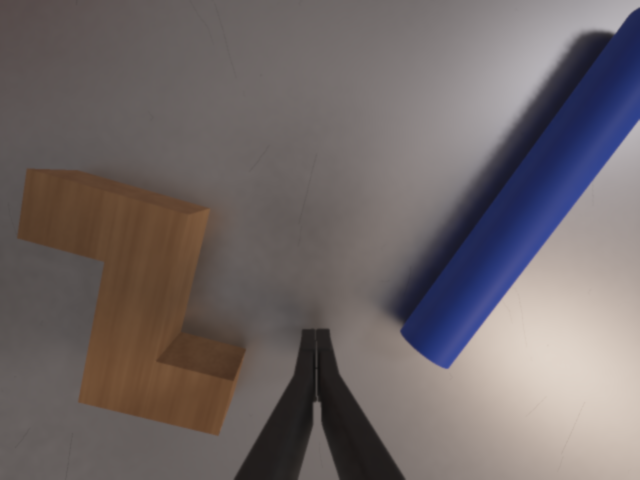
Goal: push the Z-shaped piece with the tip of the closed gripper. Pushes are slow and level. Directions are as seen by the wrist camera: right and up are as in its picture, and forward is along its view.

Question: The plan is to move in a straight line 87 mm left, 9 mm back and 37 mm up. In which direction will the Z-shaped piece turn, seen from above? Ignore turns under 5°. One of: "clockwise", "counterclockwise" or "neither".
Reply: counterclockwise

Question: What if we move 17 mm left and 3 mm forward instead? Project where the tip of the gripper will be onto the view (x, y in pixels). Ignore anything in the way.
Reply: (276, 351)
